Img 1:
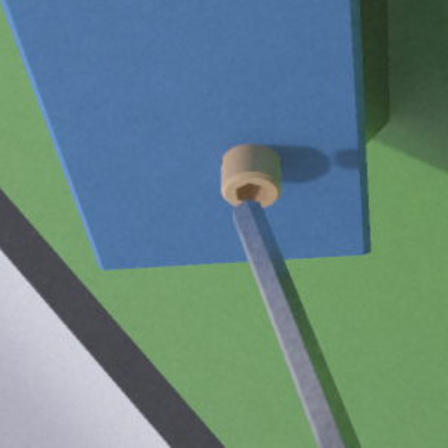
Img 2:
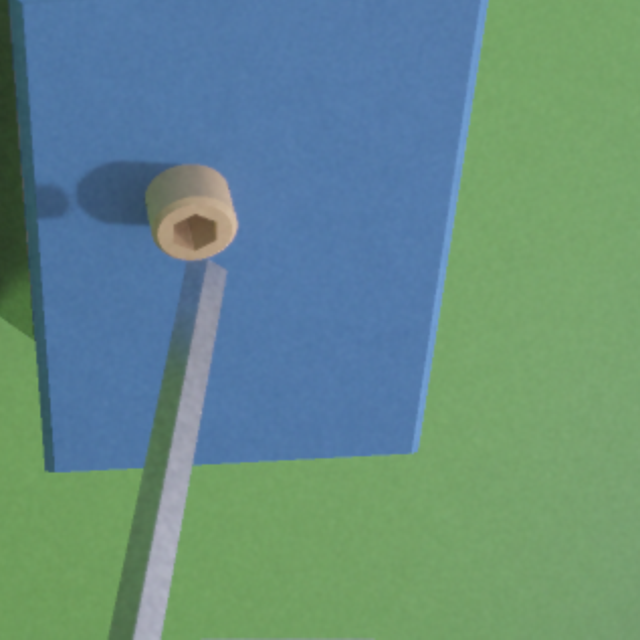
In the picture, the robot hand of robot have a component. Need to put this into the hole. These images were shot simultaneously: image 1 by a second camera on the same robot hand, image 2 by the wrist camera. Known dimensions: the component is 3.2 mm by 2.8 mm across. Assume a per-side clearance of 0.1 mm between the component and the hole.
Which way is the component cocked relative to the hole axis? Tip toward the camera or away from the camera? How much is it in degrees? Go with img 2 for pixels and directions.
4° toward
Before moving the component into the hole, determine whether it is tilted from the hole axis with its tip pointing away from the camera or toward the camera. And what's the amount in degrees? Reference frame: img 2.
4° toward
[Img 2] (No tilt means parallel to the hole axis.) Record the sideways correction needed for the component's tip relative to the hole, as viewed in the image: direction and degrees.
Left, 18°
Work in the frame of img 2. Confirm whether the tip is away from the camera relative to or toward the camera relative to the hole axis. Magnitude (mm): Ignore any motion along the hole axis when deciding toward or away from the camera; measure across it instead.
1.2 mm away
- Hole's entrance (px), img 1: (251, 193)
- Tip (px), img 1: (246, 209)
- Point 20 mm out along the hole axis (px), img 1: (250, 382)
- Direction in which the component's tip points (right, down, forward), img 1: [-0.29, -0.53, 0.80]
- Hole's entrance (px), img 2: (195, 232)
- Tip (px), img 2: (206, 271)
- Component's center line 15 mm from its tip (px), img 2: (170, 456)
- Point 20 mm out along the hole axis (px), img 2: (246, 462)
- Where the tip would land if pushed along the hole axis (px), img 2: (199, 244)
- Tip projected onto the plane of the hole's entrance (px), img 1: (246, 186)
